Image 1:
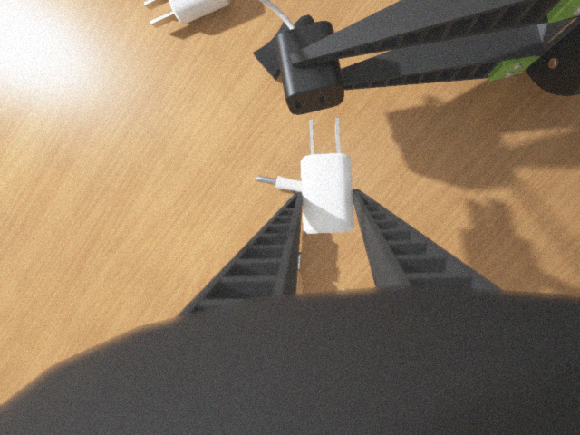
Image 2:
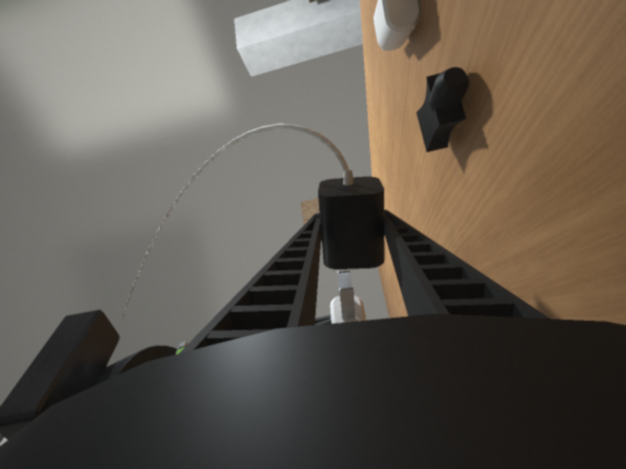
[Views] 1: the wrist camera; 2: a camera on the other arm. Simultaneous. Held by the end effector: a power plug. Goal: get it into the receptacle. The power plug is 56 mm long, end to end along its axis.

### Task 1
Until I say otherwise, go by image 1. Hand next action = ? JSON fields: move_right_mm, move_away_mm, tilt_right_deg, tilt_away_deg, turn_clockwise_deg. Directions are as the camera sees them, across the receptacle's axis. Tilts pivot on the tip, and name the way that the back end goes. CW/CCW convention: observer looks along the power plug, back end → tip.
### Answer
{"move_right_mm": -5.2, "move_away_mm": 3.8, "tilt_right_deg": 8, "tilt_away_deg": -1, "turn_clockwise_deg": -3}
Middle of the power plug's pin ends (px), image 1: (323, 119)
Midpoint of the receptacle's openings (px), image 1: (310, 102)
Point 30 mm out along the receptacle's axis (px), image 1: (320, 159)
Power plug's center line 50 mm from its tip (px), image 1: (328, 220)
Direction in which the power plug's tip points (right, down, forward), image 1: [-0.04, -1.00, 0.04]
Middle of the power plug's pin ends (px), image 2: (345, 279)
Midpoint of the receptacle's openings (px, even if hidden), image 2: (351, 251)
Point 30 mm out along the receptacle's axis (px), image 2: (354, 305)
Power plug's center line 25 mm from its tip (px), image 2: (348, 318)
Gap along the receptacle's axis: 12 mm
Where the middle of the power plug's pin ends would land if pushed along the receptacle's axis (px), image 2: (343, 256)
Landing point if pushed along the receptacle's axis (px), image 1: (319, 97)
